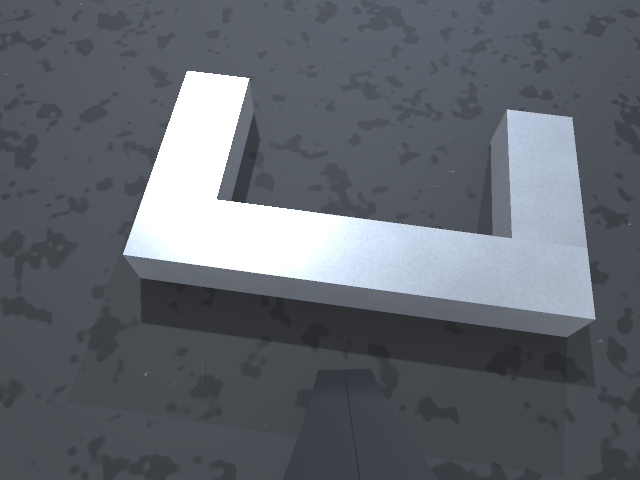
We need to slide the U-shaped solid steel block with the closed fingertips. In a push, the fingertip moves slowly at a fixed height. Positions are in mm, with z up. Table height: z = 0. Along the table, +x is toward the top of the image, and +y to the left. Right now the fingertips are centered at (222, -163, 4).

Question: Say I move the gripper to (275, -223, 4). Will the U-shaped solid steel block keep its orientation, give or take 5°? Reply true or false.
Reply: false

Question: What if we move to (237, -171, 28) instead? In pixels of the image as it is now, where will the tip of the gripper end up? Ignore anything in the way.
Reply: (380, 288)
